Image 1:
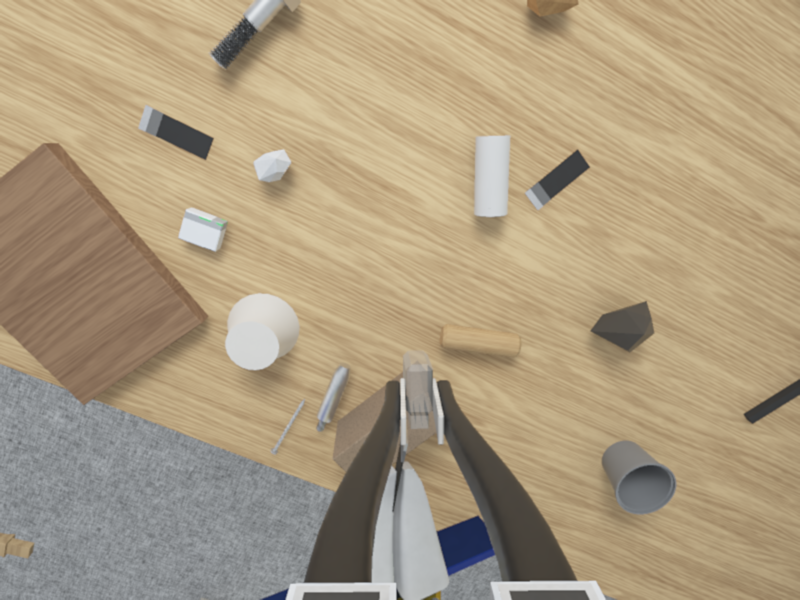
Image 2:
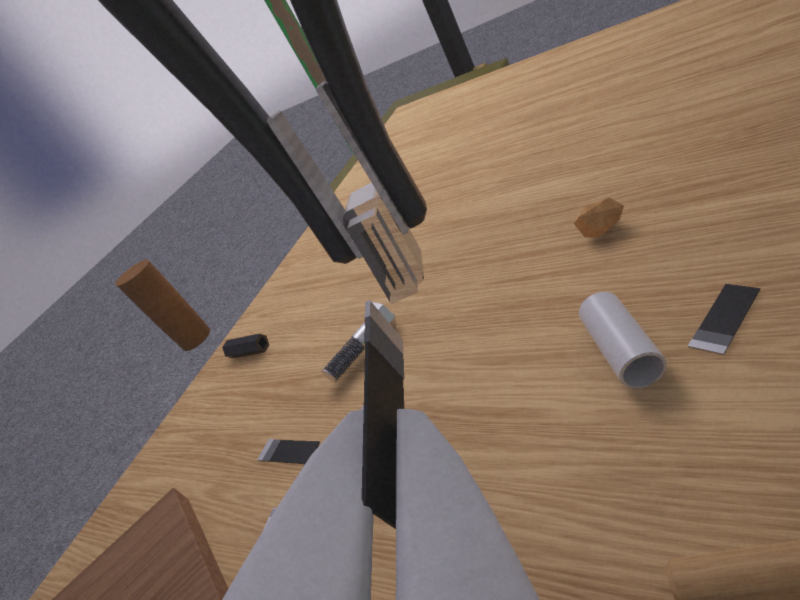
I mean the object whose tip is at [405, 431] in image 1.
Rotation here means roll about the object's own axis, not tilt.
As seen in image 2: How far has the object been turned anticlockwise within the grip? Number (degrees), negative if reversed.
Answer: 27

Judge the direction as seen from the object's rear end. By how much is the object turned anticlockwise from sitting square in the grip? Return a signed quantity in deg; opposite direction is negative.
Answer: 27
